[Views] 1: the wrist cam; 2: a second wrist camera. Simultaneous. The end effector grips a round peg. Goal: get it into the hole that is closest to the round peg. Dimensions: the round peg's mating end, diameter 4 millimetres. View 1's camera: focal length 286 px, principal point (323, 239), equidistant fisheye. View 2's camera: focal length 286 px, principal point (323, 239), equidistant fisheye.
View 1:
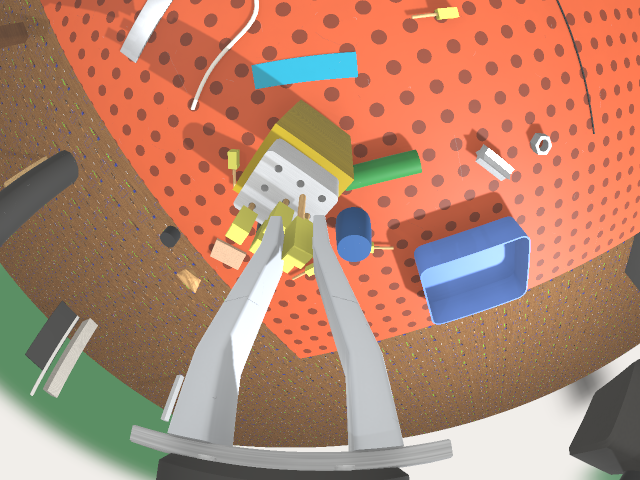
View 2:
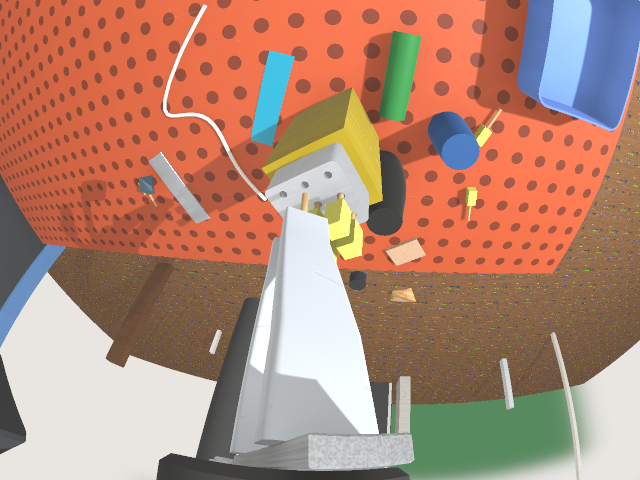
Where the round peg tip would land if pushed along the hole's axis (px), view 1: (305, 186)
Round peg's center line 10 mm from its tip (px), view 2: (304, 204)
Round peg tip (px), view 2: (305, 195)
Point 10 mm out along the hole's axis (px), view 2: (301, 193)
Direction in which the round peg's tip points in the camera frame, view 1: [-0.01, -0.68, 0.74]
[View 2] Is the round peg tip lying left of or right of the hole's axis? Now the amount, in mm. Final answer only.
Right, 2.4 mm
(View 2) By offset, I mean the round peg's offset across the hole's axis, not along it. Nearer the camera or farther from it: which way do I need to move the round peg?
Farther from it.
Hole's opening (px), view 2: (304, 184)
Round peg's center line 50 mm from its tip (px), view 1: (297, 257)
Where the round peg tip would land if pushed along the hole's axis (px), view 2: (309, 182)
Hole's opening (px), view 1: (300, 183)
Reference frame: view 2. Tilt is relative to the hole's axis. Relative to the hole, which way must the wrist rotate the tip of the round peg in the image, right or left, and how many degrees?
Right, 7 degrees
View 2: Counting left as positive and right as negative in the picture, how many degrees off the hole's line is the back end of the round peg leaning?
-7°
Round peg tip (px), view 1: (302, 196)
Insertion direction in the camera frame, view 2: [0.13, -0.68, 0.72]
